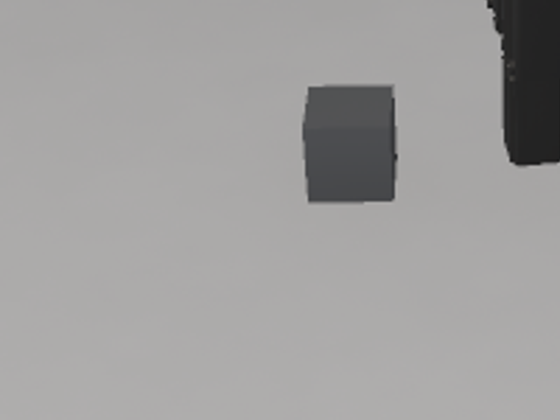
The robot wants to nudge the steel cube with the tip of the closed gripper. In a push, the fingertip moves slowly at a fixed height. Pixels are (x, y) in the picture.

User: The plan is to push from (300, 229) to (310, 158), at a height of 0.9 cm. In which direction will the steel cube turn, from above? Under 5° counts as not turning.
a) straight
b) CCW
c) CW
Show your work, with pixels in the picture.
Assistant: In the picture, it goes mostly up.
The center of mass is at (350, 143). Projected to the push's height, it's at (351, 156).
The push's line passes left of the center of mass.
Pushing up, left of the center of mass, turns it clockwise.
Answer: c
